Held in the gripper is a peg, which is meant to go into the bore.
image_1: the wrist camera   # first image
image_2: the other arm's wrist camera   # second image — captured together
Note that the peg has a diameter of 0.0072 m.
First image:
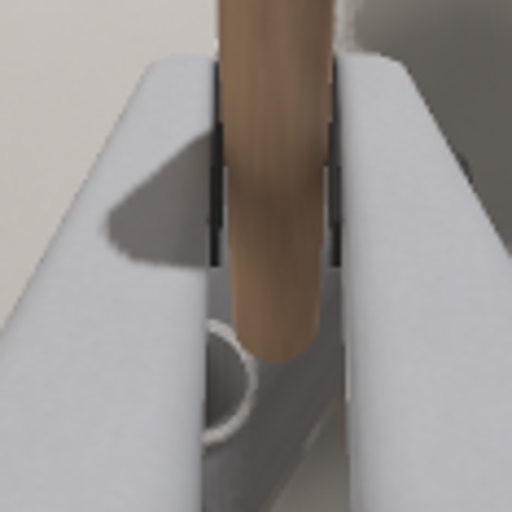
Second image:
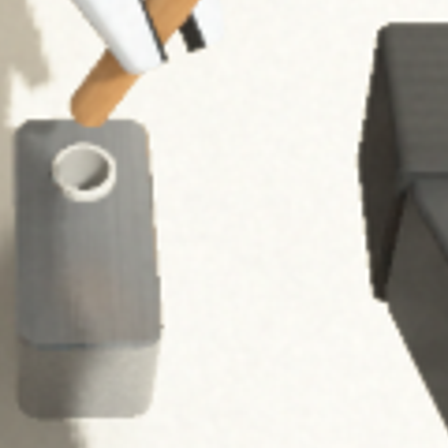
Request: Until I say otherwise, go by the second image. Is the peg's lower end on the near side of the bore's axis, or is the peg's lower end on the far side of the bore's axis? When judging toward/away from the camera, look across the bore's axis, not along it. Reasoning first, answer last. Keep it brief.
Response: Tip at (88, 109), bore at (83, 168)
Gap along the axis ≈ 23.1 mm
Pushed straight in, it lands at (84, 185)
Its miss has a component of 16.6 px to the near side
Scale that way ≈ 4.46 px/mm
Offset = 16.6 / 4.46 = 3.7 mm
Answer: Near side
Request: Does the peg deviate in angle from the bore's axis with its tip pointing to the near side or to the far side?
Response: Far side
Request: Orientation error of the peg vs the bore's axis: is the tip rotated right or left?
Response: Left
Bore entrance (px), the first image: (198, 380)
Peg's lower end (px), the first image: (275, 321)
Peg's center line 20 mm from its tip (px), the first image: (275, 213)
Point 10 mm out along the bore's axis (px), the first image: (219, 371)
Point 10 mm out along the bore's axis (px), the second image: (85, 136)
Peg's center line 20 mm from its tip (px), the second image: (134, 48)
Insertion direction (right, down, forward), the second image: [-0.06, 0.66, 0.75]
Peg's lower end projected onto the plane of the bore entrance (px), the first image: (221, 349)
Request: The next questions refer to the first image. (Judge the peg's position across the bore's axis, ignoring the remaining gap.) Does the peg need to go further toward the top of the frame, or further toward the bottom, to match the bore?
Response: Further toward the bottom
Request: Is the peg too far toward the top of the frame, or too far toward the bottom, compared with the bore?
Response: Too far toward the top
